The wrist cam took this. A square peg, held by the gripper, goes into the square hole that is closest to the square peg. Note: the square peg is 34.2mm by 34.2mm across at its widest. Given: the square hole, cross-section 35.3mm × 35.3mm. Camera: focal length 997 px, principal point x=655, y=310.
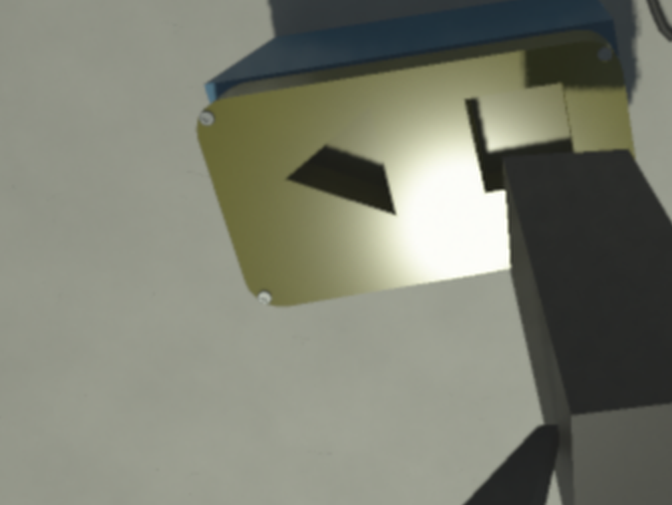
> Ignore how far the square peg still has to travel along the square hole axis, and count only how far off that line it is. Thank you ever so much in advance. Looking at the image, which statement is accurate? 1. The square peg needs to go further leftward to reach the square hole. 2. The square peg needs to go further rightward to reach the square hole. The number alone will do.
1
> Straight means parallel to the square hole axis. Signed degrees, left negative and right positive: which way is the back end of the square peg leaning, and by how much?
+5°
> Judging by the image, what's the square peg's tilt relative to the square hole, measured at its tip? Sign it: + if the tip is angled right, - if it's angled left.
-5°
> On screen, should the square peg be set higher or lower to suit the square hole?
lower
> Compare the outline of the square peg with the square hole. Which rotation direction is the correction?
Counterclockwise
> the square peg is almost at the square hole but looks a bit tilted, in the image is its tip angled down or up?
its tip is angled up.
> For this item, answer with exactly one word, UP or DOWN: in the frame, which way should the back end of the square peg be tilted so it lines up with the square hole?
UP
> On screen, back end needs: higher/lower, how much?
Higher, 6°
